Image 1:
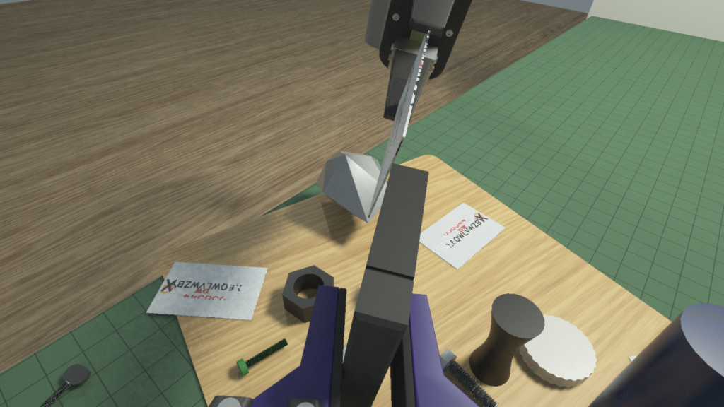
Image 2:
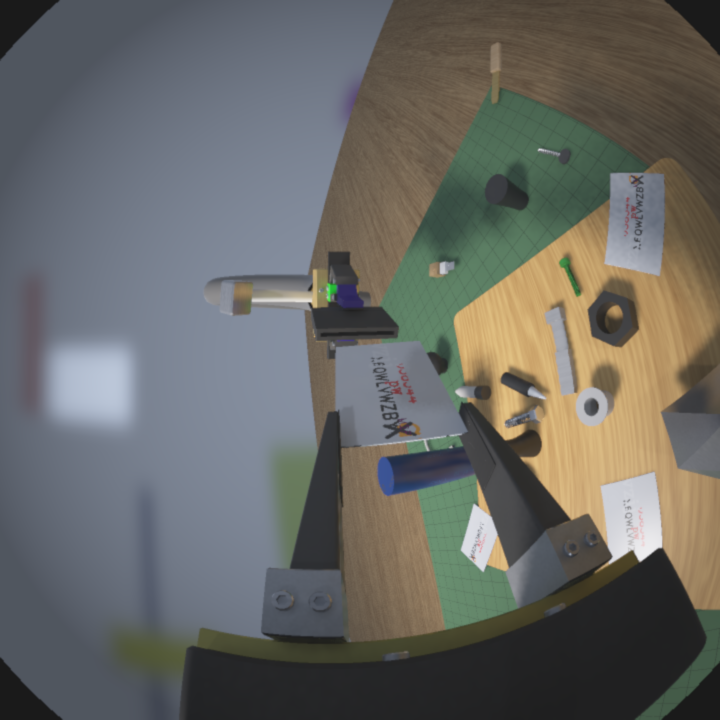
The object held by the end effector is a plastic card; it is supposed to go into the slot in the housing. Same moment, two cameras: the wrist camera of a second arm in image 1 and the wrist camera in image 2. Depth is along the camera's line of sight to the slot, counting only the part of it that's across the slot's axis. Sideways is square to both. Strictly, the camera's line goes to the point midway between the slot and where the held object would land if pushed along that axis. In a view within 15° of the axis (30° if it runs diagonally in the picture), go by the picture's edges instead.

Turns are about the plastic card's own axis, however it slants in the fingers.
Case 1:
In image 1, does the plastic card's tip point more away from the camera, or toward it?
Toward

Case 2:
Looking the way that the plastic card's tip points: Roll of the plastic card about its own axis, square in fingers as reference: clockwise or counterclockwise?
Counterclockwise
